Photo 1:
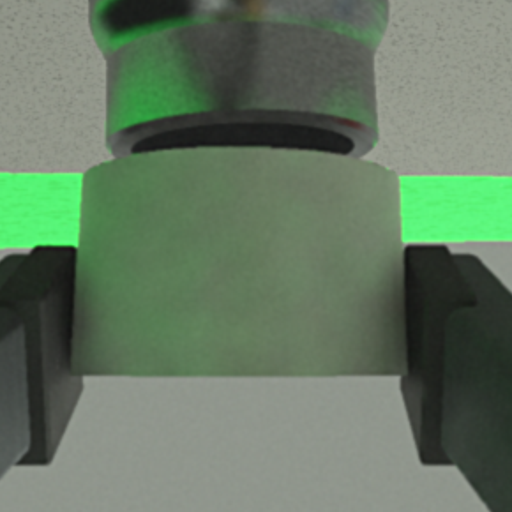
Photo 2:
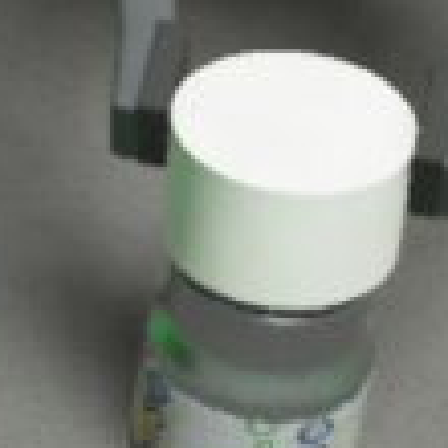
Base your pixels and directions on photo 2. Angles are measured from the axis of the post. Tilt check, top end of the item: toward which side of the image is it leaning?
Left

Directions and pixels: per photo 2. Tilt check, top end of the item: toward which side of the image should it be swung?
Right
